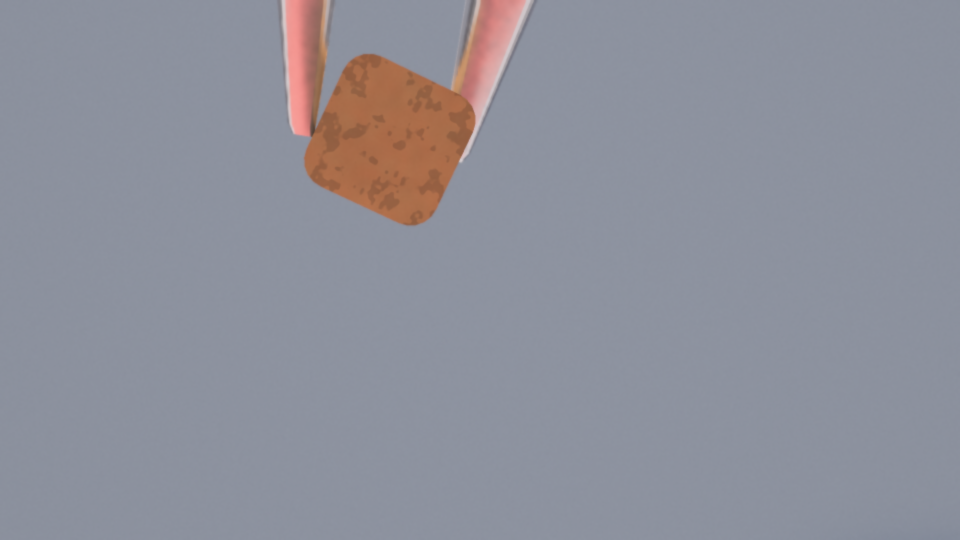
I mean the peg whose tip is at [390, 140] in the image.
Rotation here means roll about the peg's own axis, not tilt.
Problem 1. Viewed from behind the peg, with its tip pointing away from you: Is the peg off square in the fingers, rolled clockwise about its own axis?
No
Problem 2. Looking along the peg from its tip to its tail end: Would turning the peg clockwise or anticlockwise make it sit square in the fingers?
Anticlockwise
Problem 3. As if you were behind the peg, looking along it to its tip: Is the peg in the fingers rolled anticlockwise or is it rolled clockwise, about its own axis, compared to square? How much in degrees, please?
Anticlockwise, 15.7°
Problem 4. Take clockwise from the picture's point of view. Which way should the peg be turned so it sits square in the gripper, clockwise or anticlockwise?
Anticlockwise
